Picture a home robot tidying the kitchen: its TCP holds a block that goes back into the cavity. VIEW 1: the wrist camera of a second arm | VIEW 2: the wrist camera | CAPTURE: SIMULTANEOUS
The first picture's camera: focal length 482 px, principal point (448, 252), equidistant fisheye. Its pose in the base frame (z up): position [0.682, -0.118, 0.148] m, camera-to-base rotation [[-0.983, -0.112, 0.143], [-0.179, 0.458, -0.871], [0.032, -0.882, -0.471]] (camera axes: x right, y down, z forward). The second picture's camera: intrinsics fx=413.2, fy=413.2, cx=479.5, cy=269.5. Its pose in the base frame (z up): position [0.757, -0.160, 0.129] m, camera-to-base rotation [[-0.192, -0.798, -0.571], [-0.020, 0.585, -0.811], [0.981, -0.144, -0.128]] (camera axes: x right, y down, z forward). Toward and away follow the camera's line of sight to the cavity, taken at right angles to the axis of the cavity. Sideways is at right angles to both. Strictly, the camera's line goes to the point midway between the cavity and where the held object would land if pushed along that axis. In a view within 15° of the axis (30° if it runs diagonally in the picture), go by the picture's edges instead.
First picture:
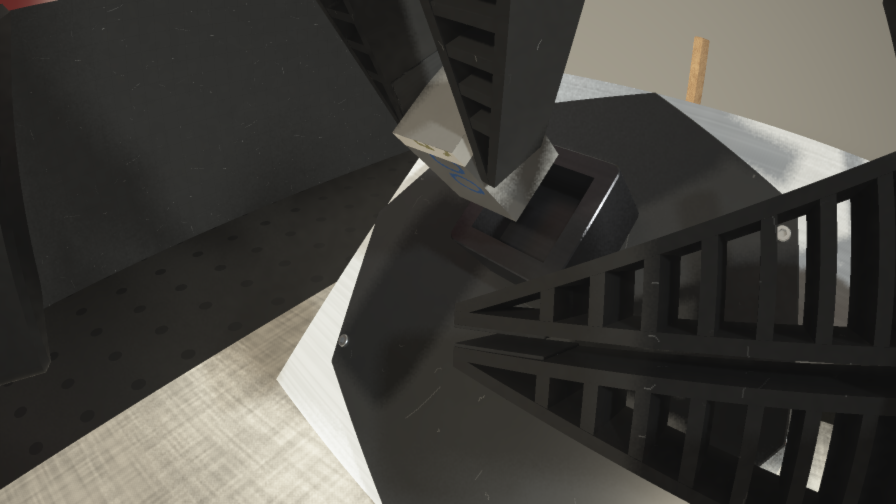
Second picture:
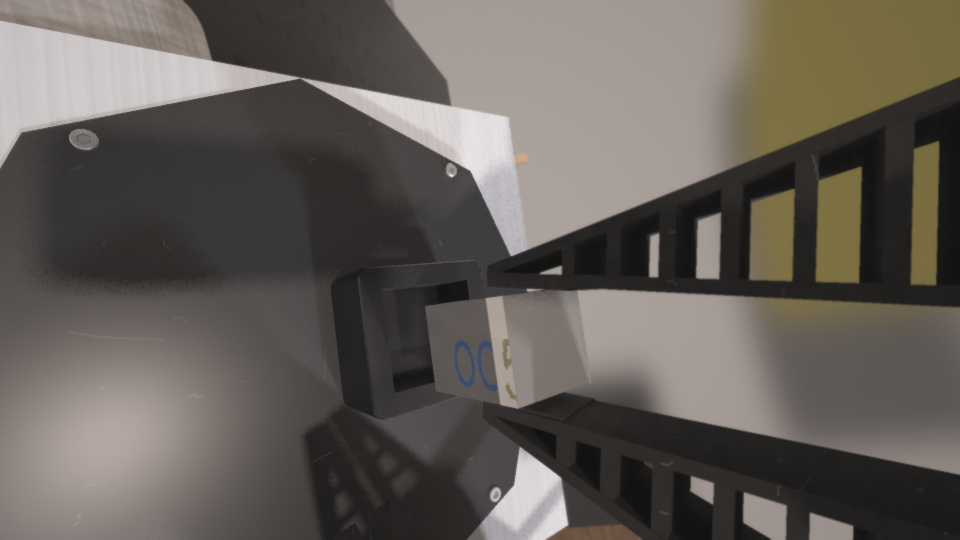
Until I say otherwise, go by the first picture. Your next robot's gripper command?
It's lined up and straight, so guide it straight in.
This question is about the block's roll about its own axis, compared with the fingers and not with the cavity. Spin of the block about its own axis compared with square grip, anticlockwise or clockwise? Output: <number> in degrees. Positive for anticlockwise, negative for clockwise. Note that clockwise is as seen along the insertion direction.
6
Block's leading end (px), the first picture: (507, 176)
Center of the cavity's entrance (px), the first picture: (530, 203)
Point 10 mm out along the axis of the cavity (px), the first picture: (515, 184)
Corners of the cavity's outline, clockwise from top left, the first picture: (519, 152), (594, 177), (543, 262), (471, 226)
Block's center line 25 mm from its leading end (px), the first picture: (455, 115)
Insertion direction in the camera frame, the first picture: [0.52, 0.40, 0.75]
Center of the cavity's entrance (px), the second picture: (433, 332)
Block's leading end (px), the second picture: (465, 340)
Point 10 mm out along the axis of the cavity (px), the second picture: (452, 331)
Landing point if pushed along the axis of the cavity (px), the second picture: (431, 340)
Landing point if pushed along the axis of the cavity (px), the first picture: (534, 208)
